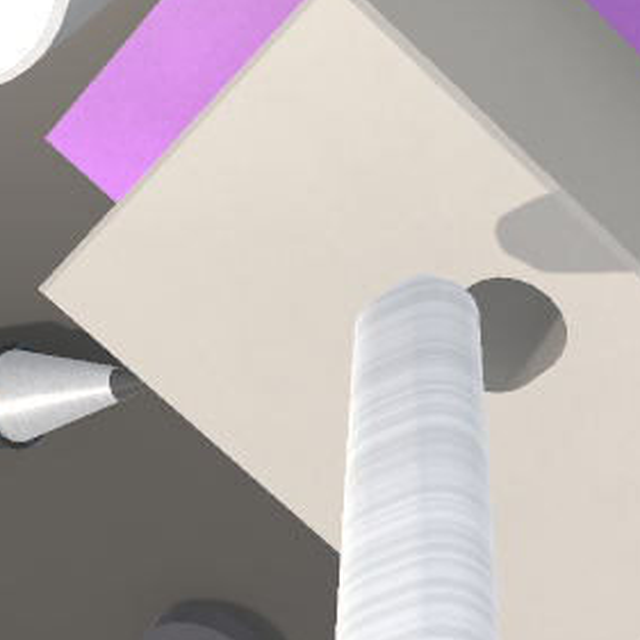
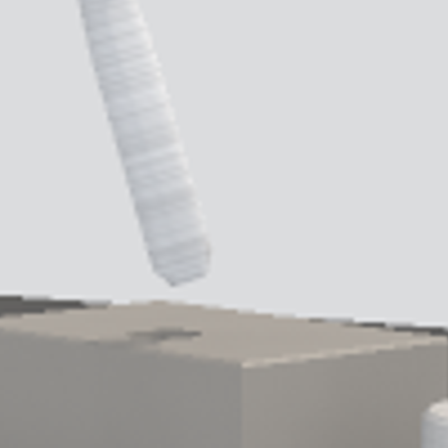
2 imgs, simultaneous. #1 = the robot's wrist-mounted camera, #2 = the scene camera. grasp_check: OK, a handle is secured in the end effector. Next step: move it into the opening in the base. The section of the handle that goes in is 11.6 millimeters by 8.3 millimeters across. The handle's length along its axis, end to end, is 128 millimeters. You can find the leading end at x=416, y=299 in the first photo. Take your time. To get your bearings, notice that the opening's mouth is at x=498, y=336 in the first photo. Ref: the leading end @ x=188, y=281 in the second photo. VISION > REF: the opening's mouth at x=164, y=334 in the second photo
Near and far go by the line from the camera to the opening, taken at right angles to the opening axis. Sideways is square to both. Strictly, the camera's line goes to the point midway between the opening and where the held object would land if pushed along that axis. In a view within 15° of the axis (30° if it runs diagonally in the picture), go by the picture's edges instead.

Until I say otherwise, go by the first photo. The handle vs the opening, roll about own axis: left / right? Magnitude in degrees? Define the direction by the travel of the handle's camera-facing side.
Right, 21°
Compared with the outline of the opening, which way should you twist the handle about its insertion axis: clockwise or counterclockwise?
Twist it counterclockwise.
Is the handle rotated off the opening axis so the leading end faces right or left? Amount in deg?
Left, 16°
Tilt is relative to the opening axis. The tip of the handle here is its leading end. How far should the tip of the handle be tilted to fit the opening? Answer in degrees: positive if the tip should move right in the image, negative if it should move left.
+16°
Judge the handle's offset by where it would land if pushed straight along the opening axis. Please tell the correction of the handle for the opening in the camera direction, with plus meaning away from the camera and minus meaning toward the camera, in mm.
+8 mm
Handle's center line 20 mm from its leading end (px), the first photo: x=416, y=435
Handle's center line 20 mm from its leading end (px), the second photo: x=157, y=175
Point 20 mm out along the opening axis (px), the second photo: x=165, y=227
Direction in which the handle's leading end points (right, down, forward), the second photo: [0.28, 0.95, 0.12]
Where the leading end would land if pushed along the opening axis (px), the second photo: x=188, y=342
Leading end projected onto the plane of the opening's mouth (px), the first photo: x=449, y=239
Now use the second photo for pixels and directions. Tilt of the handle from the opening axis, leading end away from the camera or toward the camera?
Toward
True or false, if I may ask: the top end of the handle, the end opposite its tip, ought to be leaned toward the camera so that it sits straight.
True
